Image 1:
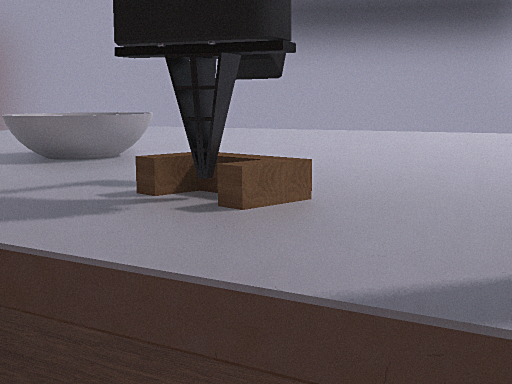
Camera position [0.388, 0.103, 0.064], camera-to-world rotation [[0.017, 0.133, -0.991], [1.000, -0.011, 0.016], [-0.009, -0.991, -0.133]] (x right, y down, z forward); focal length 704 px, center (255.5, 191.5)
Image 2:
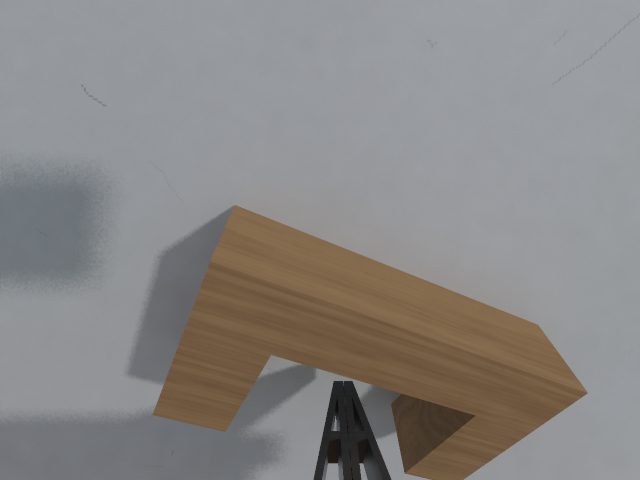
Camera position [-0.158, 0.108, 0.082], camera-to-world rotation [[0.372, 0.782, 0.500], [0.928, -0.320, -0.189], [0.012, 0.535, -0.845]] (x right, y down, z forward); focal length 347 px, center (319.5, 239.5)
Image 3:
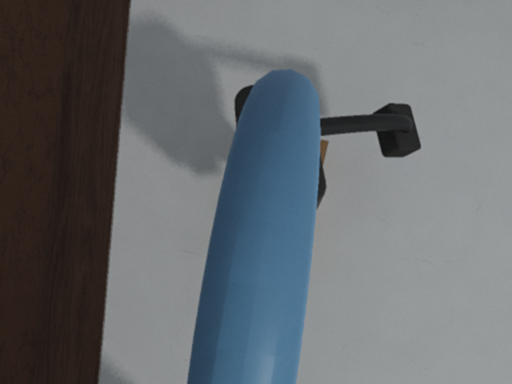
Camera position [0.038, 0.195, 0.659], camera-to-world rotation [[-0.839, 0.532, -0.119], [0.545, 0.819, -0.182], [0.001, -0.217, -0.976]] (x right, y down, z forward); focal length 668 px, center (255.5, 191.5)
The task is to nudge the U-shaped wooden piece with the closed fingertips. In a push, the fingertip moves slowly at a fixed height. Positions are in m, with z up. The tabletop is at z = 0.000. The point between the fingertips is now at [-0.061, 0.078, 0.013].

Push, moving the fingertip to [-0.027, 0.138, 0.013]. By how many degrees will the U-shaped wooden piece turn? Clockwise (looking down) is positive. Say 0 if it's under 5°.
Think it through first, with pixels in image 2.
The push goes from [342, 389] to [542, 402].
In image 2, it goes mostly right.
The center of mass is at [372, 353].
The push's line passes below the center of mass.
Pushing right, below the center of mass, turns it counterclockwise.
Answer: -19

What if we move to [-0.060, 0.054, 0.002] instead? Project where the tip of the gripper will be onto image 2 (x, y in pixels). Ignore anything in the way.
[280, 378]

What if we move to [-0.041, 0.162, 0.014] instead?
[621, 362]

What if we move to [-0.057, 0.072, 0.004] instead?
[328, 376]
